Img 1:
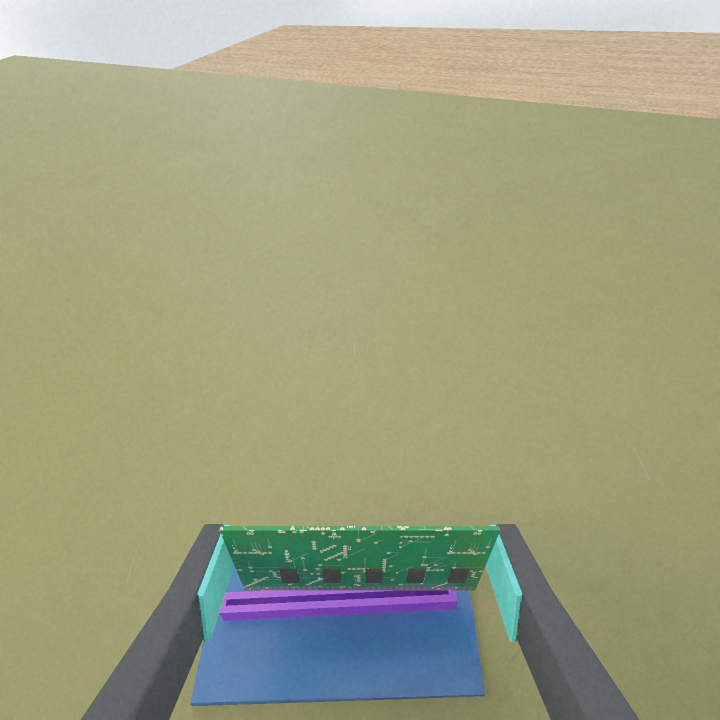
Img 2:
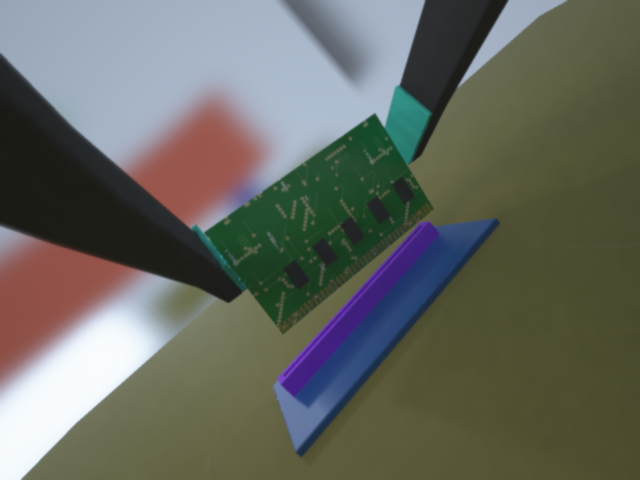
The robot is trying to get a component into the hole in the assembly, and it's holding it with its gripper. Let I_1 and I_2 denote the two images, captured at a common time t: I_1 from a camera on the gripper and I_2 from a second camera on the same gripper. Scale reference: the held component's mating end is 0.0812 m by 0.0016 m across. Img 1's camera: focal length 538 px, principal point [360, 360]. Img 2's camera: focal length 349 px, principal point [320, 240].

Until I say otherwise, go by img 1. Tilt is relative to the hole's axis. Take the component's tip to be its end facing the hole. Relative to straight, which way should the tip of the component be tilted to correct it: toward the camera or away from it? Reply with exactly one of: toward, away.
toward

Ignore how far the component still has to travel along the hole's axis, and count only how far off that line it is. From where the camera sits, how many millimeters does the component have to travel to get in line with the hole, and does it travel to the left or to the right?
9.3 mm, to the left

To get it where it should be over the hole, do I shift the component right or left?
left

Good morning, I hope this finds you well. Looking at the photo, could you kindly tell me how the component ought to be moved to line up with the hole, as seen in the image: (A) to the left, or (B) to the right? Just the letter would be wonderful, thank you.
A

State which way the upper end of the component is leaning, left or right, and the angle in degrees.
Right, 5.5 degrees

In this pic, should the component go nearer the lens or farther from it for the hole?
Farther
